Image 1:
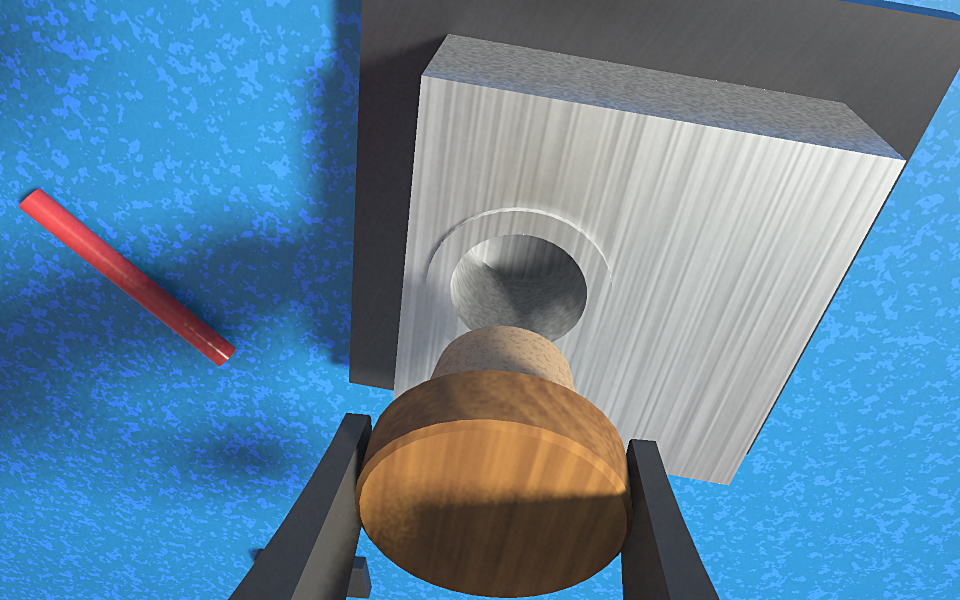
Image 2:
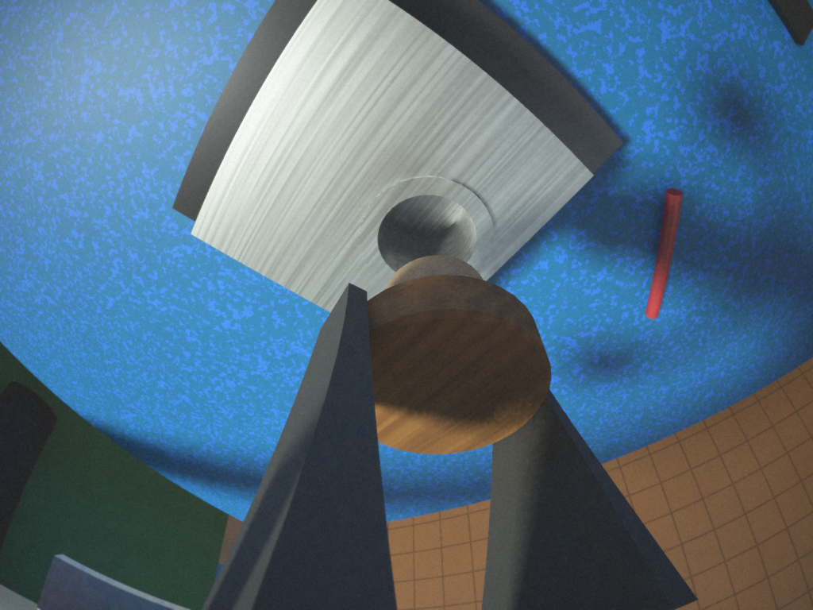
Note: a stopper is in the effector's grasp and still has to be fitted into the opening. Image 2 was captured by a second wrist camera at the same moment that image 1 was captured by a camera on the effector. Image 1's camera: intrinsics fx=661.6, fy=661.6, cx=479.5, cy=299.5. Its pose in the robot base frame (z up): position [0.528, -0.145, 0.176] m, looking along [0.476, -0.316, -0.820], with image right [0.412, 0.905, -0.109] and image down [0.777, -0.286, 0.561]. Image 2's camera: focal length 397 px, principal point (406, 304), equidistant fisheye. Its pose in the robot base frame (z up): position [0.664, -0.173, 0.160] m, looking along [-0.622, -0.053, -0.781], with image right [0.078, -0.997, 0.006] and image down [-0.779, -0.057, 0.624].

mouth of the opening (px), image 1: (518, 294)
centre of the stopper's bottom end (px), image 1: (503, 379)
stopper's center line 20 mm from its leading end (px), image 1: (496, 459)
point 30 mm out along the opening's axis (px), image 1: (508, 381)
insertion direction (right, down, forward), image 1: [0.11, -0.56, 0.82]
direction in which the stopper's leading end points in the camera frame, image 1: [0.08, -0.58, 0.81]
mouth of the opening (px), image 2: (427, 240)
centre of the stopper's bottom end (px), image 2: (436, 299)
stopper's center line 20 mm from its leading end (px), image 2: (441, 354)
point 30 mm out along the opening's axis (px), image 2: (433, 299)
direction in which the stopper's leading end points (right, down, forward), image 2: [0.01, -0.60, 0.80]
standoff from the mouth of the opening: 29.6 mm
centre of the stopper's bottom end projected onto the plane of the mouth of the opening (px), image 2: (429, 242)
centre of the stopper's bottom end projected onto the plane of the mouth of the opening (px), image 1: (513, 294)

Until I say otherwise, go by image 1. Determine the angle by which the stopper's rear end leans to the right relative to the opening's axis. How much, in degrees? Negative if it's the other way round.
+2

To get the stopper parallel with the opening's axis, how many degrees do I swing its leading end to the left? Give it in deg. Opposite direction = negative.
-2

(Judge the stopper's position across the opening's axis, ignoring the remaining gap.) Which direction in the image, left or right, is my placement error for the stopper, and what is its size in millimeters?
Left, 1.0 mm

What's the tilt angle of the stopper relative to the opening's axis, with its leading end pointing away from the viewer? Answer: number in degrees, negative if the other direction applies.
-1
